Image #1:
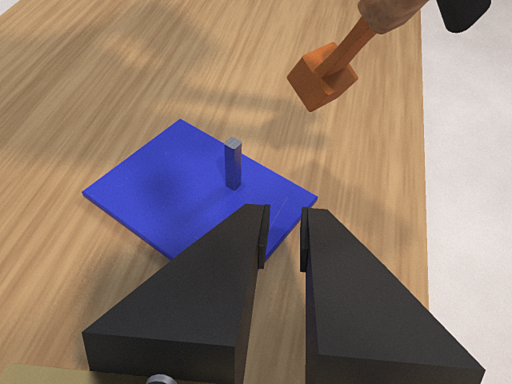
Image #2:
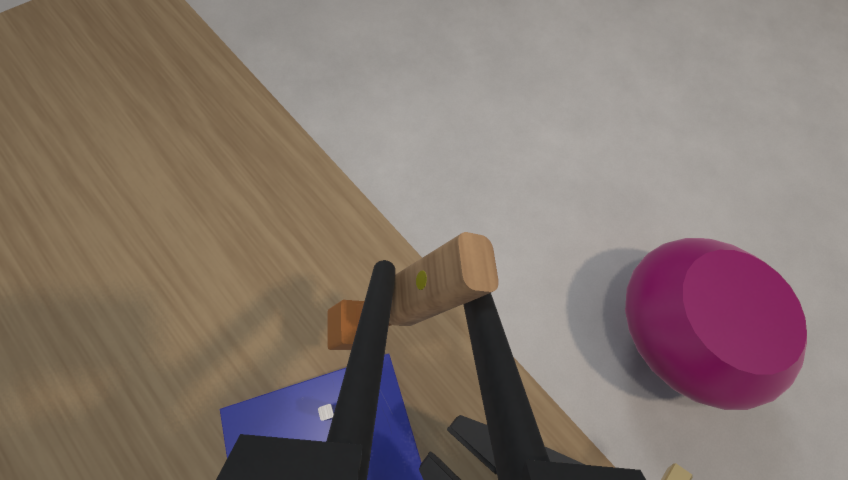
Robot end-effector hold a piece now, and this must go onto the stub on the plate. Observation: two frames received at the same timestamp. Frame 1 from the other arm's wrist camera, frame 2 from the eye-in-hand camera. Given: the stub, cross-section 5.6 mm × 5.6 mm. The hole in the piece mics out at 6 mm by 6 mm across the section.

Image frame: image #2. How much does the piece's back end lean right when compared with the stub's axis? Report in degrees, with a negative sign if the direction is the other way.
+28
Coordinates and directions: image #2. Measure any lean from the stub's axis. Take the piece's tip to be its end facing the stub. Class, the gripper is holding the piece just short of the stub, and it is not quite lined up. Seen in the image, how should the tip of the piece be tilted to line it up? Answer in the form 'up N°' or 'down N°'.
up 3°
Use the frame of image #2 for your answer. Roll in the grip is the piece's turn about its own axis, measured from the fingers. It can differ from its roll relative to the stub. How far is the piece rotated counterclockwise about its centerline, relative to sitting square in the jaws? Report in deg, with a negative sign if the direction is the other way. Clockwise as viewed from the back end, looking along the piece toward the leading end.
+11
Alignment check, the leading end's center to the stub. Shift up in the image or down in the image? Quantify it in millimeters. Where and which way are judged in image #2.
down, 31 mm
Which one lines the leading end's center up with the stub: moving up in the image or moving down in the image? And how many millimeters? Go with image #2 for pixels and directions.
down, 31 mm
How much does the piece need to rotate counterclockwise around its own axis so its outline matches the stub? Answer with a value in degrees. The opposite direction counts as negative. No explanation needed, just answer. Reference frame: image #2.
+14
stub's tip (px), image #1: (233, 142)
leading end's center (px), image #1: (312, 87)
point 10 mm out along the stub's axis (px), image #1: (232, 123)
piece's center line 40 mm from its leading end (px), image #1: (376, 19)
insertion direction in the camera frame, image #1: [-0.04, 0.63, 0.77]
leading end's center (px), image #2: (346, 329)
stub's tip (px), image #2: (325, 412)
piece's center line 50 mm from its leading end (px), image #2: (411, 296)
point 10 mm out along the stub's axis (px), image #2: (322, 412)
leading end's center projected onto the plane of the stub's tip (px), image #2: (350, 337)
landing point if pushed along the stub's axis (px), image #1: (306, 126)
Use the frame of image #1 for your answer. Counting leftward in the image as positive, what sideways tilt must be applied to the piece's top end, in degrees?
20°
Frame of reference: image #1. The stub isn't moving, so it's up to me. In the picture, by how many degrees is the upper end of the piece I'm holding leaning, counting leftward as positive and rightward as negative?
-20°
